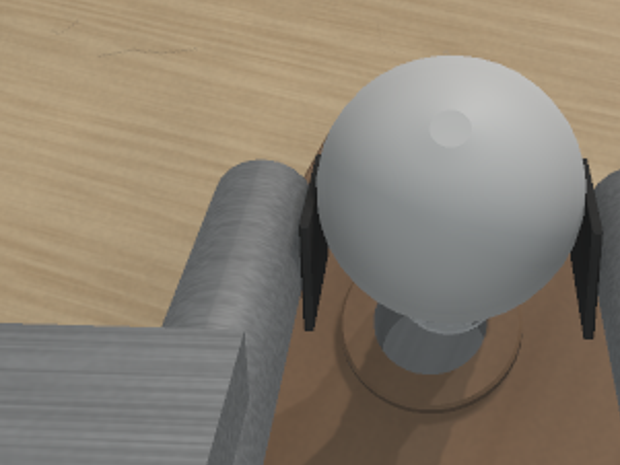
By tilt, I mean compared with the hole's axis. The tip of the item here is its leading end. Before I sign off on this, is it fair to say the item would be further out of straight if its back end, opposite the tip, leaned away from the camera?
No
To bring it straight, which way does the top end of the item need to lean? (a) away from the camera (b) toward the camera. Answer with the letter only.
a
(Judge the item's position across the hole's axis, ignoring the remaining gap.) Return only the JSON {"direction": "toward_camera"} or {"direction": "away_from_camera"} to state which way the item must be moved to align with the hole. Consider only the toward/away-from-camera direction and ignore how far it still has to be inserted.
{"direction": "toward_camera"}
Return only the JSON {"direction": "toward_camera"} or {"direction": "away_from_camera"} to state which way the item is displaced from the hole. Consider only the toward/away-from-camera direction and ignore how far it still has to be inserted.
{"direction": "away_from_camera"}
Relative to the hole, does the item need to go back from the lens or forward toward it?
Forward toward the lens, 2.9 mm.
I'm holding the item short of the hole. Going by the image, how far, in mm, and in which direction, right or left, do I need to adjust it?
2.4 mm, left
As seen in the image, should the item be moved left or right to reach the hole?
Left
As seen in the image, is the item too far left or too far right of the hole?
Too far right
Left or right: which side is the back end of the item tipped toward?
Right
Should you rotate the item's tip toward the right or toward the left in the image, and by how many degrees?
Toward the right, 2°
